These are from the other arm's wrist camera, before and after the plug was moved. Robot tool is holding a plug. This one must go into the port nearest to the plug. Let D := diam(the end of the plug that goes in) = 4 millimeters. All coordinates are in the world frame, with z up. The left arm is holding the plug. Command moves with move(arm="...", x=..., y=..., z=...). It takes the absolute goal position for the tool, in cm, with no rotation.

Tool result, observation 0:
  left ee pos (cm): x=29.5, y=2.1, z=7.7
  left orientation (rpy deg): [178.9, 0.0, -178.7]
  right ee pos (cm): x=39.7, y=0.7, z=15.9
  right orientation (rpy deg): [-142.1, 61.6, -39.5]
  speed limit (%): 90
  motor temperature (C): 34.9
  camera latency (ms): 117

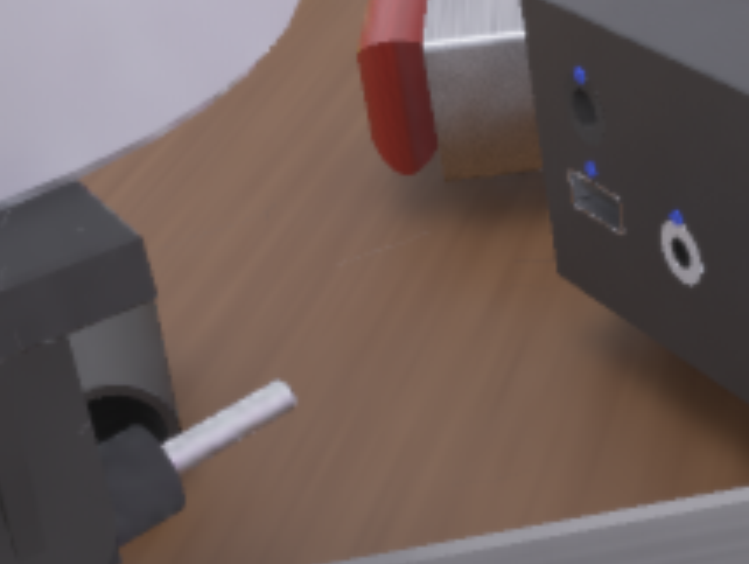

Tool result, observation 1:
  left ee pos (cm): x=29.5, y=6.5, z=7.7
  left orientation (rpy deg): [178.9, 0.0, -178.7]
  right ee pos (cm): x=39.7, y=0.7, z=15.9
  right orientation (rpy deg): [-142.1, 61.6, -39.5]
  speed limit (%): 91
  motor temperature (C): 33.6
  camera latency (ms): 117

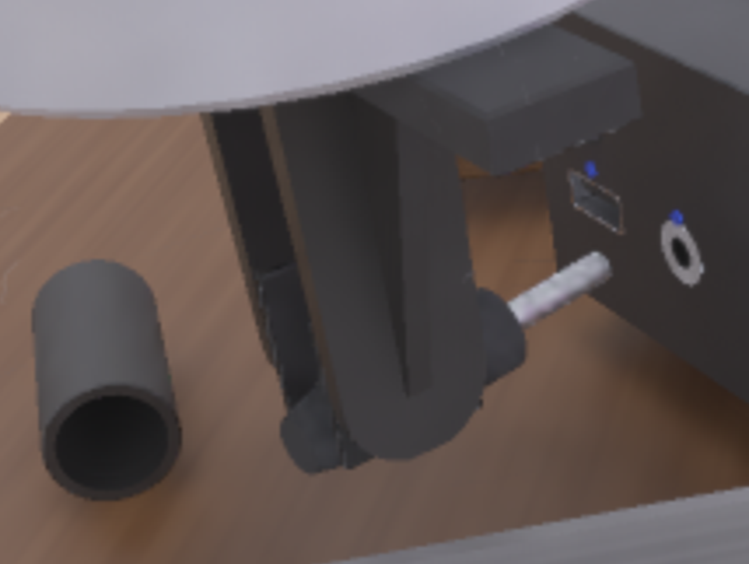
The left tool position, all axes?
x=29.5, y=6.5, z=7.7
